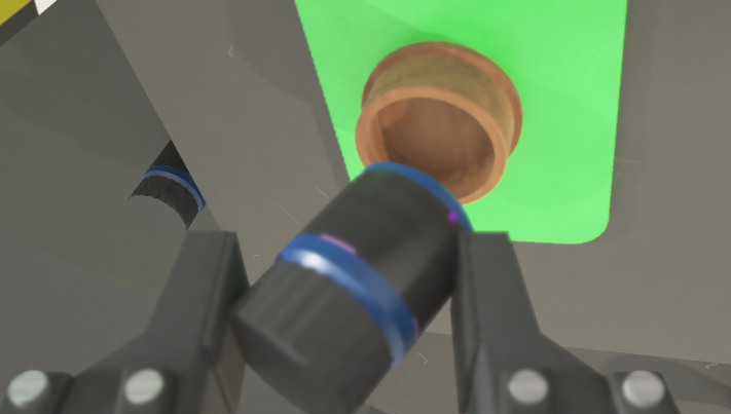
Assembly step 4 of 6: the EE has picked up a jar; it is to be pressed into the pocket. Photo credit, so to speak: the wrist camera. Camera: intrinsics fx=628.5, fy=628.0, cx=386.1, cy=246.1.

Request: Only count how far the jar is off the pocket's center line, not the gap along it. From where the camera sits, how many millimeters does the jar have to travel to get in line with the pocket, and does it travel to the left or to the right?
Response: 2 mm, to the left
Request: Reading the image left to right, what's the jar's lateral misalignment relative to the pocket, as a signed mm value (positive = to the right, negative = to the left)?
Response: +2 mm
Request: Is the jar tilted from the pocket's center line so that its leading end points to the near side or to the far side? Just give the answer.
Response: Near side
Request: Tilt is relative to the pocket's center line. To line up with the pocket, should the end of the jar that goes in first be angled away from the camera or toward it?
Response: away
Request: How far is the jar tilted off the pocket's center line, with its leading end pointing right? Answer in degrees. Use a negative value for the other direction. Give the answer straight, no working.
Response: +20
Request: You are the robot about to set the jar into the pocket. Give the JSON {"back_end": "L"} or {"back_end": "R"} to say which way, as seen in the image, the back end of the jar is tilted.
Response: {"back_end": "L"}
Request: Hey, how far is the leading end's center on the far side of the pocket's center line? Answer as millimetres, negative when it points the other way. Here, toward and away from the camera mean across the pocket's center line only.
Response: -13
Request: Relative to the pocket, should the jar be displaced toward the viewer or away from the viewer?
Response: Away from the viewer
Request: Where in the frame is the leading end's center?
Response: [420, 215]
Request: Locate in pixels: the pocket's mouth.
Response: [428, 153]
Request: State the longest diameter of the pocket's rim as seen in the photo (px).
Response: 133 px
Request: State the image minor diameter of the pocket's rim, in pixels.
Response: 100 px
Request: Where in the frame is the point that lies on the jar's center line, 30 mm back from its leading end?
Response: [321, 328]
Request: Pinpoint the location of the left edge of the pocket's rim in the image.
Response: [365, 133]
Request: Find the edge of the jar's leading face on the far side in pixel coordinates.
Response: [411, 248]
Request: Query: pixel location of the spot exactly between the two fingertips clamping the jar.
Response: [350, 272]
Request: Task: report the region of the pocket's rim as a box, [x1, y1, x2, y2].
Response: [364, 97, 494, 201]
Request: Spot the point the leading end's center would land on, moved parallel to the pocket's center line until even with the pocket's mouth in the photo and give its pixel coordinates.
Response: [452, 113]
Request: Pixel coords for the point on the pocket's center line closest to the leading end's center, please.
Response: [395, 252]
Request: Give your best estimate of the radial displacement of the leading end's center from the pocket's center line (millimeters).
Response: 13 mm
